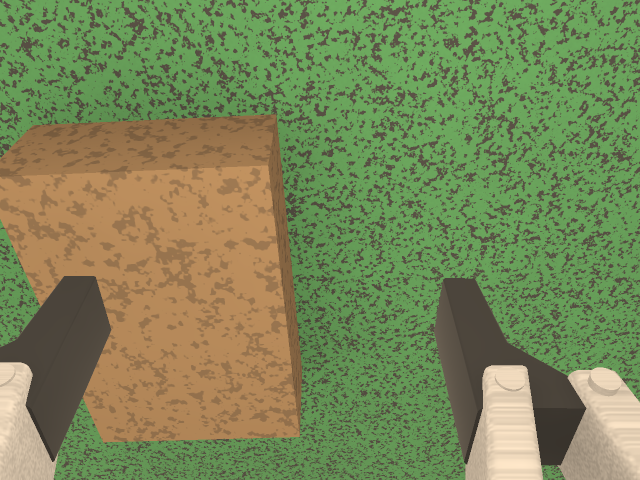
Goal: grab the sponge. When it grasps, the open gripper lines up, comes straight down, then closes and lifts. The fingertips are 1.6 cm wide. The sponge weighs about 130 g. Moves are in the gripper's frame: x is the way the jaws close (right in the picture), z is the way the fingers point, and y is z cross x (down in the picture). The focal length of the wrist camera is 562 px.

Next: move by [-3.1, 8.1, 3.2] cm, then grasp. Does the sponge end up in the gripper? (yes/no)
no
